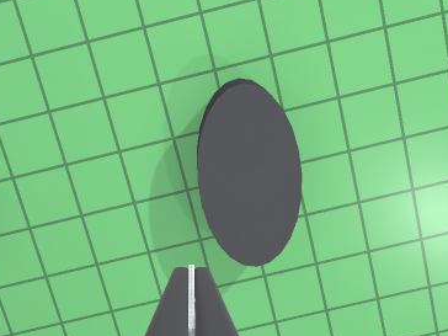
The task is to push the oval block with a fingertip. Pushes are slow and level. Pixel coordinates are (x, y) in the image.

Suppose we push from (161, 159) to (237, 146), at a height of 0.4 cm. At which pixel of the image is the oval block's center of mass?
(247, 172)

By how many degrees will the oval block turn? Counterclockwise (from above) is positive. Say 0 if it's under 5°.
-22
